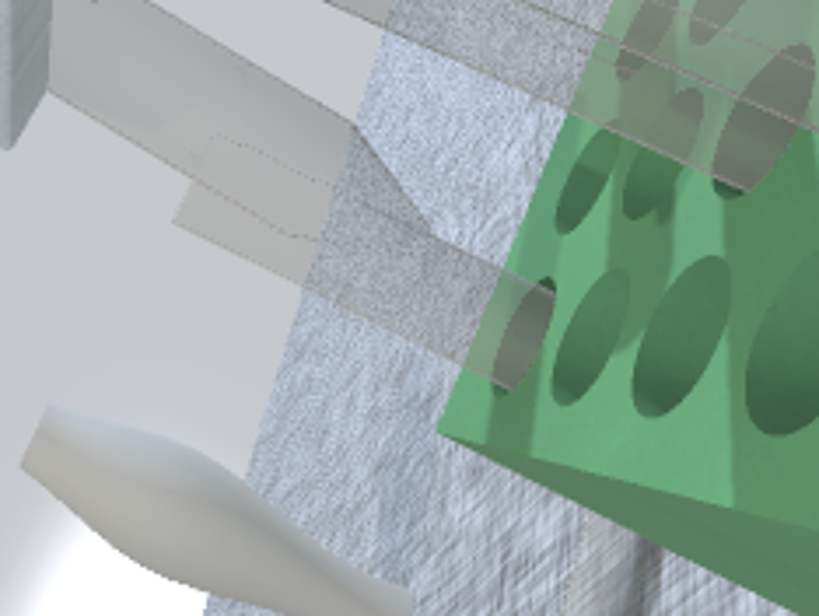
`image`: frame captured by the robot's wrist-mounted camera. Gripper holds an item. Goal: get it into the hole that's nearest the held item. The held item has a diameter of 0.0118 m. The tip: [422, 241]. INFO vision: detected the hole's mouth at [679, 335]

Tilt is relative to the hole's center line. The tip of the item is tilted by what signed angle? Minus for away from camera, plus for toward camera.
-7°
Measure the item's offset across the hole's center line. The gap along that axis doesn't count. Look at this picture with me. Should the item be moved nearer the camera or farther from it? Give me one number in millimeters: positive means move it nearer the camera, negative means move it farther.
+5 mm
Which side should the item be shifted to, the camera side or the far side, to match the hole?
The camera side, 5 mm.
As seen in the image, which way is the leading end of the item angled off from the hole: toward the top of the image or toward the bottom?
bottom
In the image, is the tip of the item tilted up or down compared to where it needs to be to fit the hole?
down
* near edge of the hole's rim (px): [715, 351]
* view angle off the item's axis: 72°
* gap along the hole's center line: 20 mm
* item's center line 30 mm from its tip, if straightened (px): [114, 94]
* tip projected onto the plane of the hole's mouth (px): [646, 348]
